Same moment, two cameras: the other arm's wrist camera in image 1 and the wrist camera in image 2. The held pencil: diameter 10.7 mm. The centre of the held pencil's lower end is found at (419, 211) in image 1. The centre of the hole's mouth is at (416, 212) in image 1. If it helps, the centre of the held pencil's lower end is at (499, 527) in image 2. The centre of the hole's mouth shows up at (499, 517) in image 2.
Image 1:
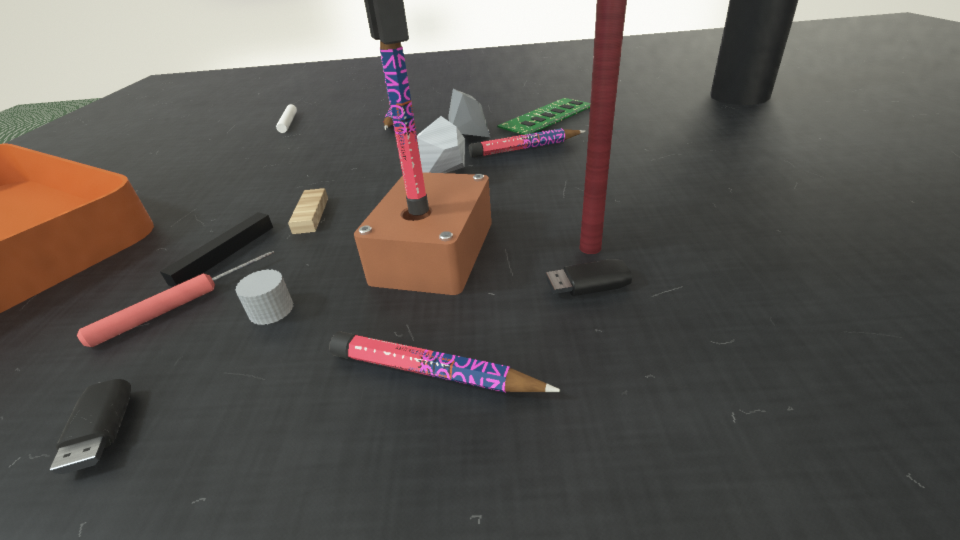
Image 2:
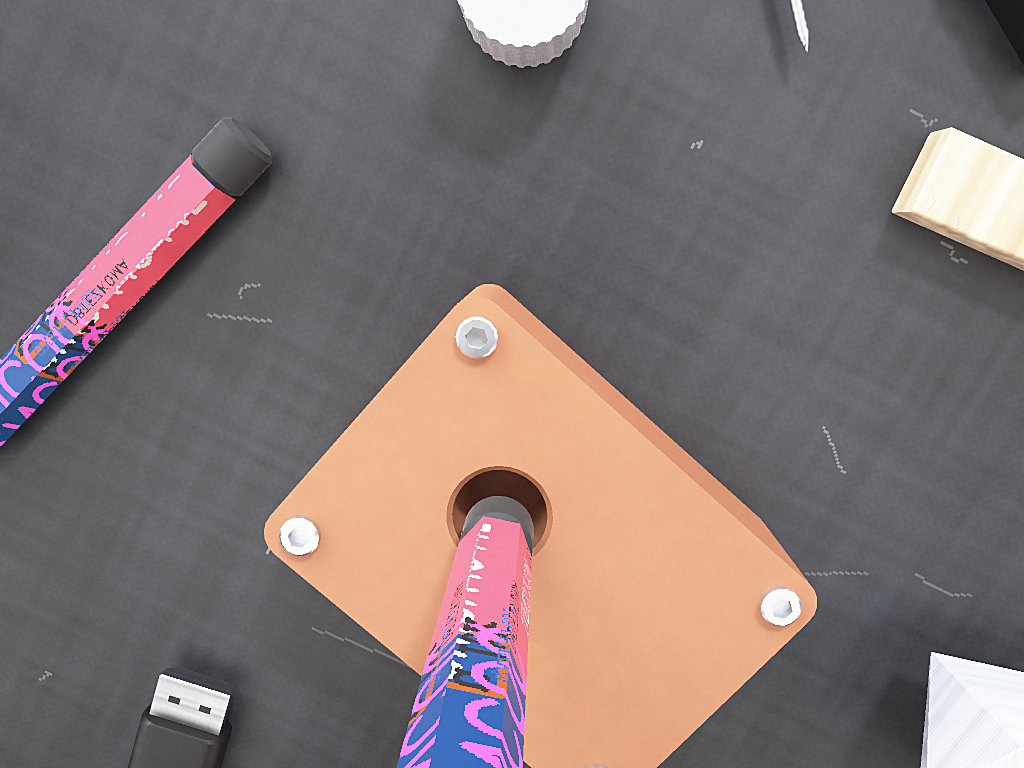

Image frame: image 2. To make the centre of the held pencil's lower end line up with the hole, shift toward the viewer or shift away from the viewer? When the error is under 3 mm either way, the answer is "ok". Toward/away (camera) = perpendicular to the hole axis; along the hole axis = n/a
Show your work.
Image 2: leading end at (499, 527), hole at (499, 517)
Image 1: leading end at (419, 211), hole at (416, 212)
Let g be the gap along the axis, d the offset away from image 2's camera, and s the offset to the right in image 2
s ≈ 0.2 mm
In image 2 it looks 1.4 mm out along the axis: 0.33 g + 0.94 d = 1.4
In image 1 it looks 0.3 mm out along the axis: 0.88 g + 0.07 d + 0.47 s = 0.3
Solving: g = 0.1 mm, d = 1.4 mm
So: ok
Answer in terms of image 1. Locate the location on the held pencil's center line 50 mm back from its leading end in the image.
(402, 115)
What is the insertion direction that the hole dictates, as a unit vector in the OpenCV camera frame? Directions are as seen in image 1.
[0.07, 0.80, 0.60]
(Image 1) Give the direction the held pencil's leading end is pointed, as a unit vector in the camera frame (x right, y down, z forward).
[0.07, 0.80, 0.60]
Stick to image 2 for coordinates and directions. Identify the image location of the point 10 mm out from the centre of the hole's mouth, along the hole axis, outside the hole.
(496, 540)
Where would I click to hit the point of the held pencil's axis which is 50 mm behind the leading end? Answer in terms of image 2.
(471, 700)
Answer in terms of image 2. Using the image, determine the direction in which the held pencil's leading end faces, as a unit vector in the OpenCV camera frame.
[0.03, -0.18, 0.98]
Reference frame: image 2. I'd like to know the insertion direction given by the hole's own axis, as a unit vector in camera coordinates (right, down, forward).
[0.03, -0.18, 0.98]
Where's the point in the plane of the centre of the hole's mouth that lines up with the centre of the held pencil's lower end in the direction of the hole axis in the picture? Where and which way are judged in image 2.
(499, 526)
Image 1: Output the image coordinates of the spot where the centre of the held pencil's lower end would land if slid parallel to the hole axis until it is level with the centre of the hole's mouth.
(419, 211)
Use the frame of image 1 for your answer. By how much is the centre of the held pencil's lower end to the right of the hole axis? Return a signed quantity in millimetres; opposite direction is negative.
1.4
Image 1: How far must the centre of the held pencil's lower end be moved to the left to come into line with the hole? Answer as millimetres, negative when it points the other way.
1.4
